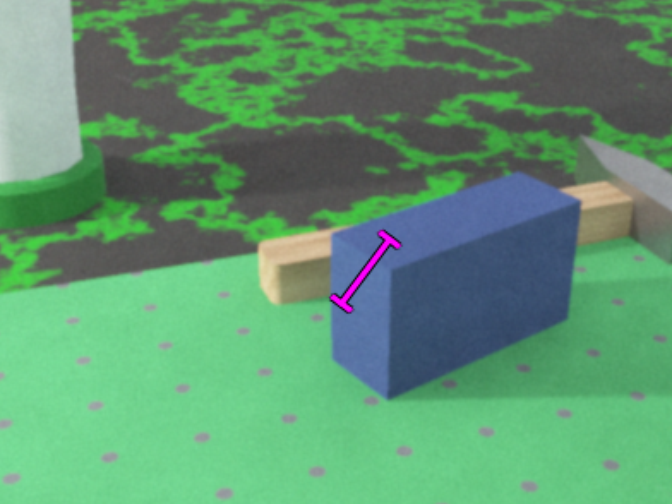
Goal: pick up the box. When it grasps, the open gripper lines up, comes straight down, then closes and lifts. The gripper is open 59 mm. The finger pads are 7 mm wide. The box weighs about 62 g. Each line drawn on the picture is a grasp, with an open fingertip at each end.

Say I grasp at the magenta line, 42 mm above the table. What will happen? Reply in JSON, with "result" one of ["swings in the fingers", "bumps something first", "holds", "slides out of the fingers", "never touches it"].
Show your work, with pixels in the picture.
Open fingertips: (341, 303) and (389, 239)
Way in: clear.
The fingers overlap it by 18 mm from their tips.
They meet a corner or a slope.
That's too steep for friction to hold.
Answer: {"result": "slides out of the fingers"}
